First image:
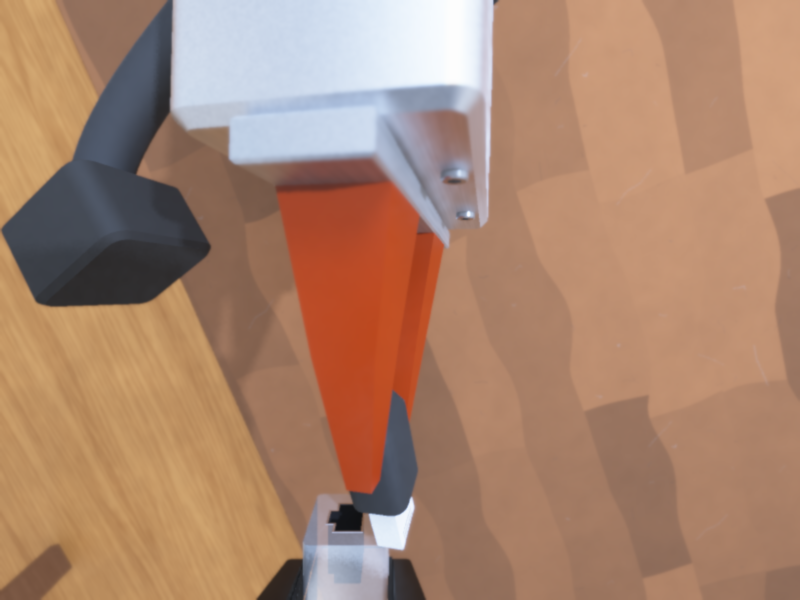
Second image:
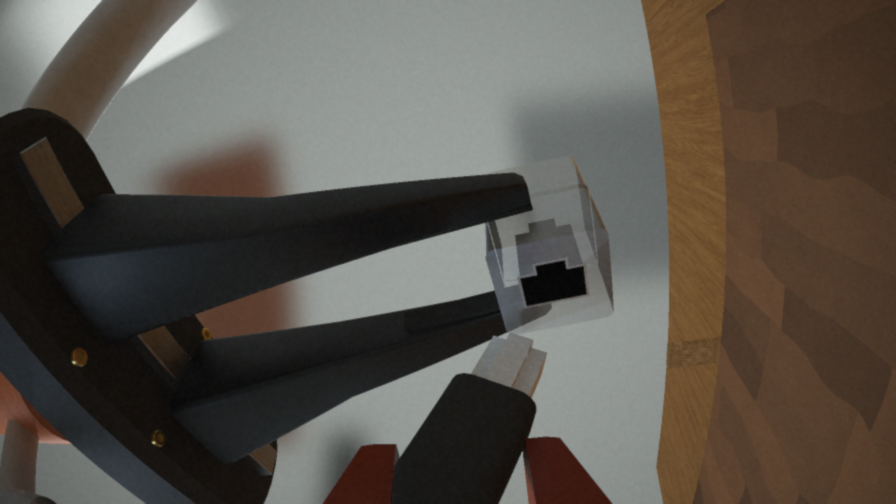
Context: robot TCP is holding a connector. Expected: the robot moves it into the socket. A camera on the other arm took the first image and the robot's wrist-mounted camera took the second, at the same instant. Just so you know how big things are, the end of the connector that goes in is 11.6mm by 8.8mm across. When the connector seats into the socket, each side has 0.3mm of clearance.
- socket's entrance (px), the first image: (350, 517)
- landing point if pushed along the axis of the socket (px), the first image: (396, 540)
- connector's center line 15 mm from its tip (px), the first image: (386, 486)
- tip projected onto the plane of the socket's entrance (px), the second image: (517, 340)
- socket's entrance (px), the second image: (554, 286)
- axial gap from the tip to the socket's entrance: 4.0 mm
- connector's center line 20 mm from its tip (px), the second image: (482, 424)
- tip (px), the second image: (518, 354)
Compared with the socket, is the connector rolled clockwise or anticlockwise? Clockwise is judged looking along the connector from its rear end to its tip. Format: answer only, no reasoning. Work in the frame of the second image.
clockwise
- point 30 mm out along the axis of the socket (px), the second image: (577, 417)
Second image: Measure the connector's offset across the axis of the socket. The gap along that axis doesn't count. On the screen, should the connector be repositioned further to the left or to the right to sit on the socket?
It should be repositioned further to the right.
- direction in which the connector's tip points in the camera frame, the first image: [0.16, 0.89, 0.42]
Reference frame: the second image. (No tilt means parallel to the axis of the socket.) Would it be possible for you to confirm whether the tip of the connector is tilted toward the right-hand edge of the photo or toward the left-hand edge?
It is tilted toward the right-hand edge.
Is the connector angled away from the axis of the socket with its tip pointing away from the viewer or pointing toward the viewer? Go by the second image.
away
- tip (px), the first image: (396, 526)
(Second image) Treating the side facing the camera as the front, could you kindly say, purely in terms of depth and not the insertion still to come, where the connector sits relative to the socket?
Behind it
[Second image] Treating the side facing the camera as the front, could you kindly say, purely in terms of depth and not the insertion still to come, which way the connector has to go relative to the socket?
Toward the front
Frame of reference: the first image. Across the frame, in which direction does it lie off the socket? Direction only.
right
